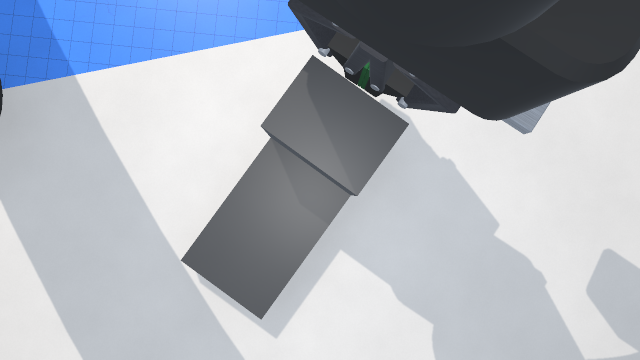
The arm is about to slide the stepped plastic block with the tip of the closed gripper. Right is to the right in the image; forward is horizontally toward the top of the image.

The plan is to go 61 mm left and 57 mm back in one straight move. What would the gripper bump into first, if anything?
The stepped plastic block
